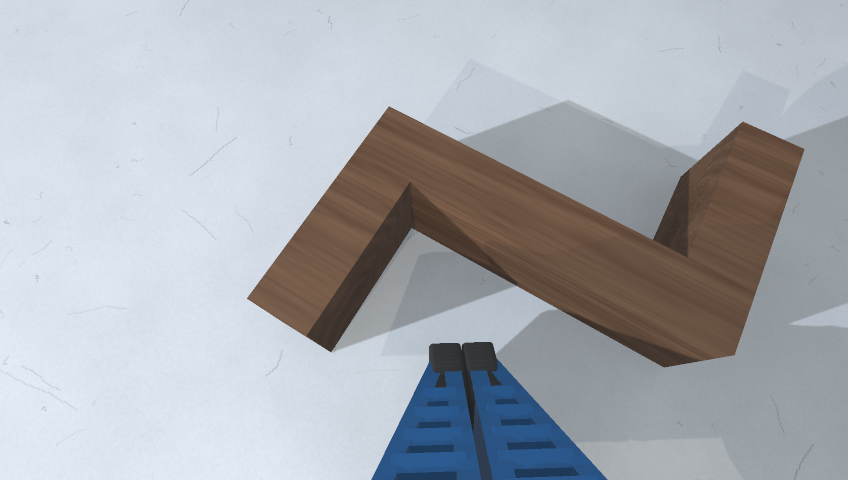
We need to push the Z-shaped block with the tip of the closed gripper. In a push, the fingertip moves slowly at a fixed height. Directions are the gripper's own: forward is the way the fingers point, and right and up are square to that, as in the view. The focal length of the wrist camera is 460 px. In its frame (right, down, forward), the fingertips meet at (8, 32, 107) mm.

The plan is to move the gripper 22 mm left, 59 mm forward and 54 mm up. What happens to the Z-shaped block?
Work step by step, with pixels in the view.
The push goes from (460, 374) to (368, 95).
In the view, it goes mostly up.
The center of mass is at (530, 240). Projected to the push's height, it's at (525, 247).
The push's line passes left of the center of mass.
Pushing up, left of the center of mass, turns it clockwise.
Answer: It slides, and turns clockwise by about 35° (seen from above).

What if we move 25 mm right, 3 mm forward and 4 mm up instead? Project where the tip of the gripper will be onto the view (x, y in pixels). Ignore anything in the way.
(565, 347)
